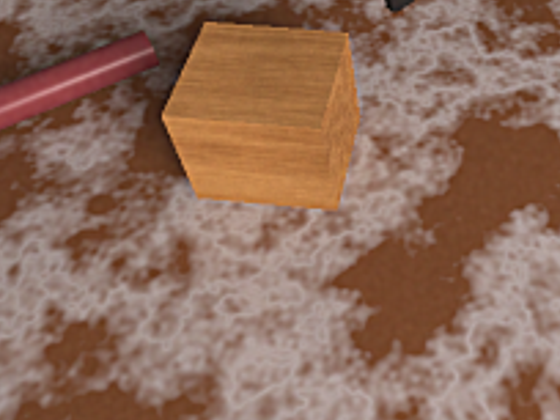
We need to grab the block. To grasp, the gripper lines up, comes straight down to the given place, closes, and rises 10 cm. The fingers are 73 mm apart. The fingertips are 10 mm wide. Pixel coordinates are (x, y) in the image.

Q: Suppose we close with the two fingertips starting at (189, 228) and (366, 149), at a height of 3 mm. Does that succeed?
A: No.
